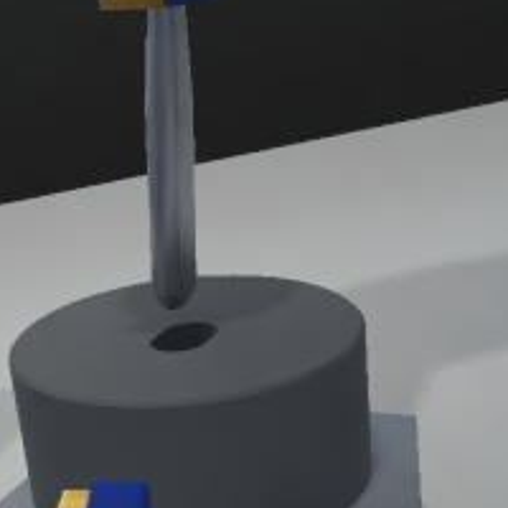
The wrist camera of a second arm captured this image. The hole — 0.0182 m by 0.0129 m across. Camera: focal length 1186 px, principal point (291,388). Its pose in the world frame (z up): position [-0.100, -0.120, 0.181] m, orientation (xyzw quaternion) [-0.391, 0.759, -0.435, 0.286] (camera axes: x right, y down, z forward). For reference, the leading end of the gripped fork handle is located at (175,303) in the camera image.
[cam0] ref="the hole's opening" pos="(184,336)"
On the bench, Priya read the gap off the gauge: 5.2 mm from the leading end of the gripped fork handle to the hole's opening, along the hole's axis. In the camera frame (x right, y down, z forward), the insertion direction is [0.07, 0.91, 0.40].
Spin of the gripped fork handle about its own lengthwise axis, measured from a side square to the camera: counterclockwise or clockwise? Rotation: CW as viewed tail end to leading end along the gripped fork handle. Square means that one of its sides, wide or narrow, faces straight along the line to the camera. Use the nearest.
clockwise

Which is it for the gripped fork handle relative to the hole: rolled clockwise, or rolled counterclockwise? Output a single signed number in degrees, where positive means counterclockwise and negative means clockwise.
-1.9

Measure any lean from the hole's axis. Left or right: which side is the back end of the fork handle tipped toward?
Right

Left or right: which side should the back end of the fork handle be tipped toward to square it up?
Left

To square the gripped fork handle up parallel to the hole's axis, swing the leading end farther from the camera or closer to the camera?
closer

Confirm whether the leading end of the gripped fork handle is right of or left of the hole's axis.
left

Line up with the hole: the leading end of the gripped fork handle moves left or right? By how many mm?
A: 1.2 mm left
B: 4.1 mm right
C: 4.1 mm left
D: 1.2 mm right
D

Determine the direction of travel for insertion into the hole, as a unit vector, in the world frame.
[-0.04, 0.06, -1.00]

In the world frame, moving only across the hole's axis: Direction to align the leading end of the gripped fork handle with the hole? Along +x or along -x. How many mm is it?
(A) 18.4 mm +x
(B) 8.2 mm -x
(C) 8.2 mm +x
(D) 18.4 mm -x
B

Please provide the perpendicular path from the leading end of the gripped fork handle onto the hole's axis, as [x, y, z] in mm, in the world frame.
[-8.2, 2.4, 0.5]

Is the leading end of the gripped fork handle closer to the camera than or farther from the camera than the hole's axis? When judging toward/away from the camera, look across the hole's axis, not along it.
farther

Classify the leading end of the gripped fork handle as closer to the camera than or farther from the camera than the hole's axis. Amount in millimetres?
farther, 8.5 mm

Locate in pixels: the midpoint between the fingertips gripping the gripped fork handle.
(161,3)

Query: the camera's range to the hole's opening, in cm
26.8 cm

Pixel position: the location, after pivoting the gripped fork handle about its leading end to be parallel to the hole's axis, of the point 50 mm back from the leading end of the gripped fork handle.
(149,81)

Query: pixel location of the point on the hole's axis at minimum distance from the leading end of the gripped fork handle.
(181,315)

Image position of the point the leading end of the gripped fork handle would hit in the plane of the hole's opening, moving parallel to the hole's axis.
(177,324)

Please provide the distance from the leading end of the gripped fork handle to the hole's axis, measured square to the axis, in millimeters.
8.6 mm
